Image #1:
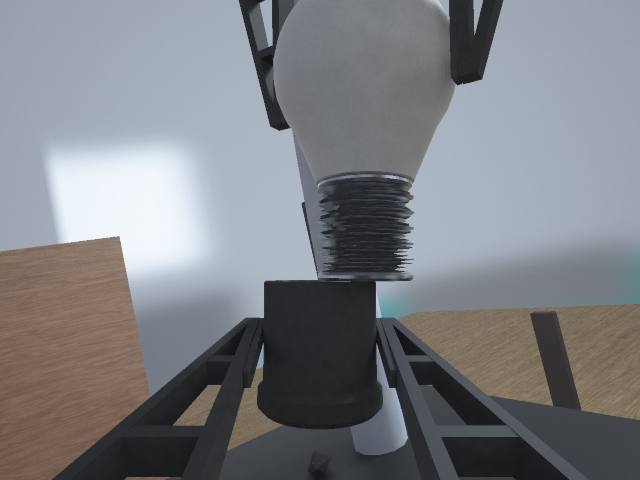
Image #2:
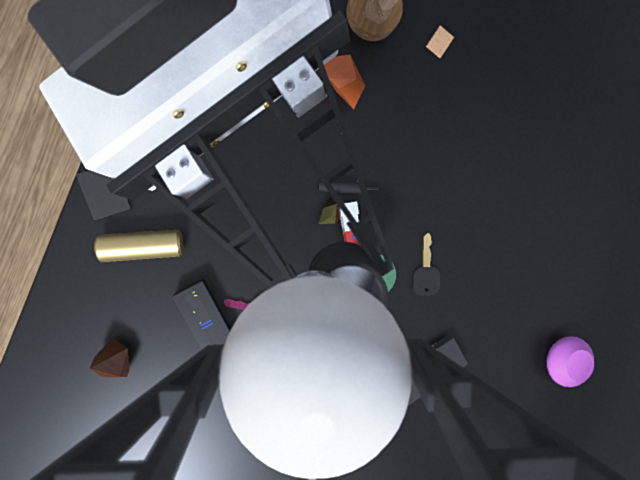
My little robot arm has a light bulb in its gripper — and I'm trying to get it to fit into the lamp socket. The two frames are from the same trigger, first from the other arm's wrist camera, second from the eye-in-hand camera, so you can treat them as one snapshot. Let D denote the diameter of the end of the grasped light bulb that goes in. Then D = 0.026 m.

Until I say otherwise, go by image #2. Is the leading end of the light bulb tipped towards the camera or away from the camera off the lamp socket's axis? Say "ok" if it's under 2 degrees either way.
ok

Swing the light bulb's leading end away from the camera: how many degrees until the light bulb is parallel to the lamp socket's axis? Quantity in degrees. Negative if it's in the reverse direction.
0

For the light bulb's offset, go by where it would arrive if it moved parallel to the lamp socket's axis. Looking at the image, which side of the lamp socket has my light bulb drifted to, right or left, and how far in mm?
Left, 14 mm

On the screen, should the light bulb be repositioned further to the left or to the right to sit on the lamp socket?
It should be repositioned further to the right.
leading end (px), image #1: [365, 280]
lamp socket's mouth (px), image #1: [320, 280]
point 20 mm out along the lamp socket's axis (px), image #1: [320, 210]
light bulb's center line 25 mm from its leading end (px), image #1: [364, 186]
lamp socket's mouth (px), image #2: [350, 298]
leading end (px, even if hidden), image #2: [314, 300]
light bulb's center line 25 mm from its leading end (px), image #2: [314, 324]
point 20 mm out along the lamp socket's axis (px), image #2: [355, 317]
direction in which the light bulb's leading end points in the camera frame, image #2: [-0.02, -0.18, 0.98]
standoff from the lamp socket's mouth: 0 mm
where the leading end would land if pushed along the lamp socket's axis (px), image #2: [314, 300]
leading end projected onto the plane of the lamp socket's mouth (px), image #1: [365, 281]

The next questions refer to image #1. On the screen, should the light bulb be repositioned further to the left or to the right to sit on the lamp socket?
It should be repositioned further to the left.

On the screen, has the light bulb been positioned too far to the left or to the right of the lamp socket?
It has been positioned too far to the right.
